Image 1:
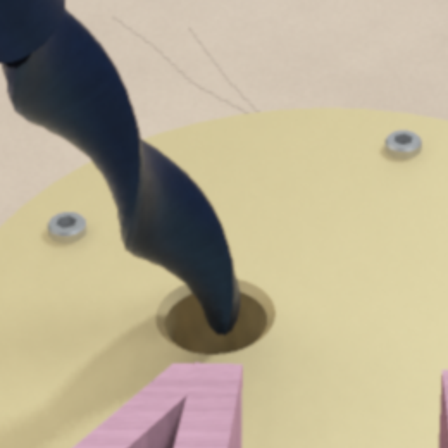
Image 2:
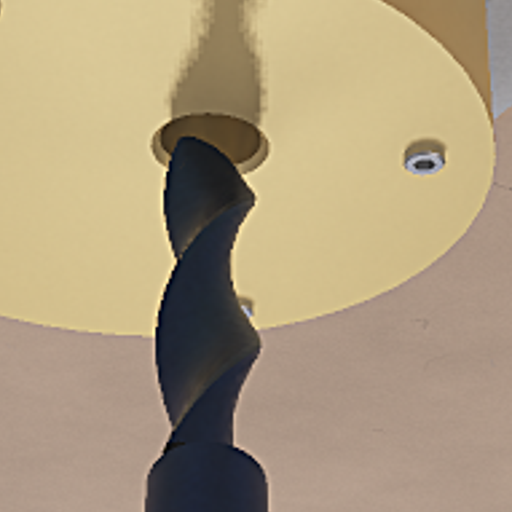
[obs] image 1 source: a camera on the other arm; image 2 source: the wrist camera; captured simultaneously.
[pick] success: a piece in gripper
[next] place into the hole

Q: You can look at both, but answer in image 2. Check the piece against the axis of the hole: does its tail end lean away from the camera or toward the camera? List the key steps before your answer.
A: If it were straight, the piece would be seen about 57° from end-on
It's seen about 31° from end-on
Its tail end leans 57 - 31 = 26° toward the camera, so its leading end points away from the camera
Answer: Toward
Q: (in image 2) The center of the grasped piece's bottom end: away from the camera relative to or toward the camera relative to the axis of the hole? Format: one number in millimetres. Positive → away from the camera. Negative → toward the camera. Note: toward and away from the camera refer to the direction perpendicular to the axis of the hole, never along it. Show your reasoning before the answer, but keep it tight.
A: Image 2: leading end at [210, 166], hole at [210, 147]
Image 1: leading end at [220, 297], hole at [215, 314]
Let g be the gap along the axis, d the offset away from image 2's camera, and s the offset to the right in image 2
s ≈ 0.1 mm
In image 2 it looks 2.1 mm out along the axis: 0.83 g + 0.55 d = 2.1
In image 1 it looks 0.7 mm across the axis (right is positive): 0.72 d - 0.69 s = 0.7
Solving: g = 1.8 mm, d = 1.1 mm
Answer: 1.1
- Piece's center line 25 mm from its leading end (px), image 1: [130, 175]
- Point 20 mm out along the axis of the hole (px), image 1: [206, 168]
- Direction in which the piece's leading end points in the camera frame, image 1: [0.31, 0.51, 0.80]
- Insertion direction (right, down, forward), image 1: [0.01, 0.79, 0.61]
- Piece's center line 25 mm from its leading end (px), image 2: [208, 300]
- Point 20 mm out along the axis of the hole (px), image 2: [203, 307]
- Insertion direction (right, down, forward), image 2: [0.04, -0.90, 0.44]
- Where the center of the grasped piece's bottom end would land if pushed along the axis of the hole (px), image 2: [210, 153]
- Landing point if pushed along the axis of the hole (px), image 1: [221, 309]
